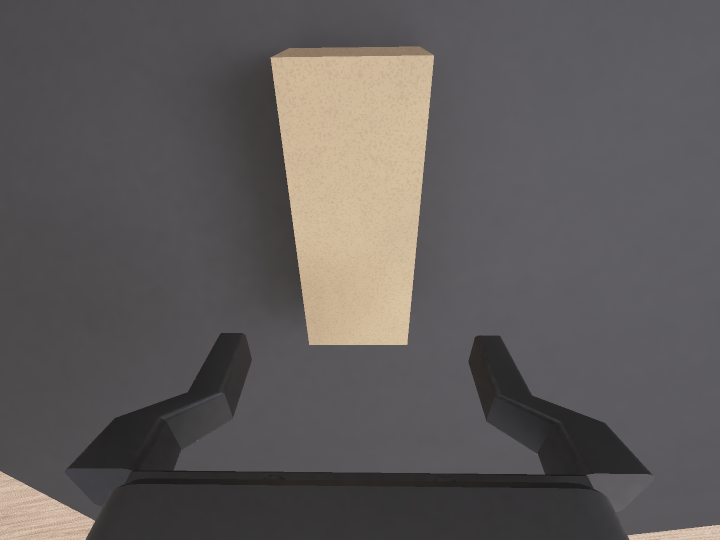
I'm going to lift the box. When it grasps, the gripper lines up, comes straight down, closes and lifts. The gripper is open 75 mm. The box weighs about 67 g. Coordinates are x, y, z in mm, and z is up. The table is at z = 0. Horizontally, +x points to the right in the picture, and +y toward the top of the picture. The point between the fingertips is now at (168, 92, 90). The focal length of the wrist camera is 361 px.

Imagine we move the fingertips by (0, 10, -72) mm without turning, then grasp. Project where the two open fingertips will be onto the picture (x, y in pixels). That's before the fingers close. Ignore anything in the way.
(283, 221) and (438, 222)

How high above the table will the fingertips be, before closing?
18 mm

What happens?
It's held firmly, and lifts cleanly.

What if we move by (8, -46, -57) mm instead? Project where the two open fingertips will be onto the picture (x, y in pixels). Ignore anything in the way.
(306, 326) and (445, 327)

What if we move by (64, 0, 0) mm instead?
(439, 349) and (662, 351)

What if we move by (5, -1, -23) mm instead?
(277, 306) and (469, 307)

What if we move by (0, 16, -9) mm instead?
(247, 294) and (472, 296)

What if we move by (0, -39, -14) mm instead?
(273, 385) and (447, 387)

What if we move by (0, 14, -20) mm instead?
(256, 280) and (464, 281)

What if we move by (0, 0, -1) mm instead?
(250, 345) and (470, 347)

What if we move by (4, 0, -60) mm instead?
(290, 251) and (449, 252)
